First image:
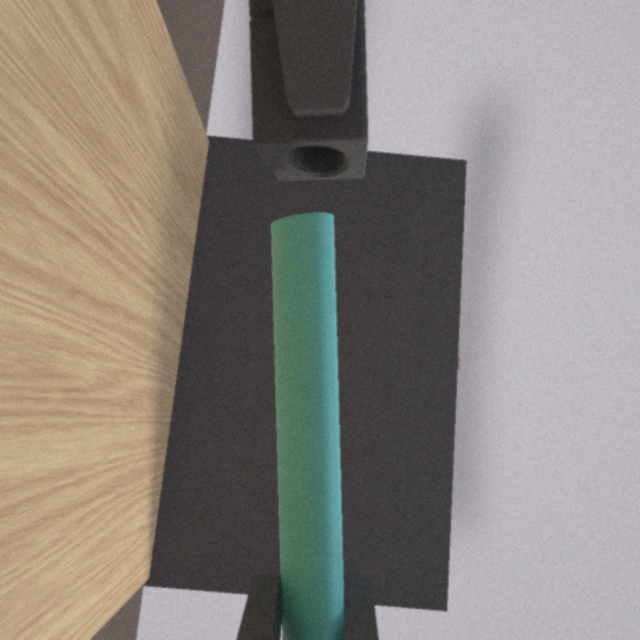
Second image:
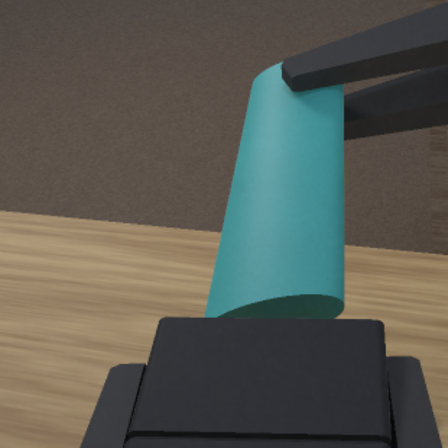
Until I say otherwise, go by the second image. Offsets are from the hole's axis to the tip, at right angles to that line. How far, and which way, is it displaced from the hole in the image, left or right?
1.1 mm left
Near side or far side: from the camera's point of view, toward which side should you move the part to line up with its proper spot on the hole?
Near side
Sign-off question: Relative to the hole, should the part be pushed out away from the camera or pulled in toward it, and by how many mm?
In toward the camera, 4.0 mm
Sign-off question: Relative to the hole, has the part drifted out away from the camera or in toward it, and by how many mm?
Out away from the camera, 4.0 mm
